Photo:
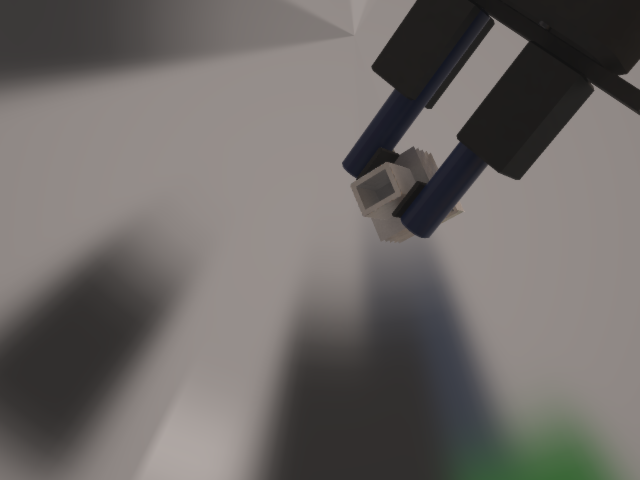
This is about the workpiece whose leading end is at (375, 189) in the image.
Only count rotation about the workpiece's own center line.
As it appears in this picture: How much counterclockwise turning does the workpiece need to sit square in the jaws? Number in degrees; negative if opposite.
23
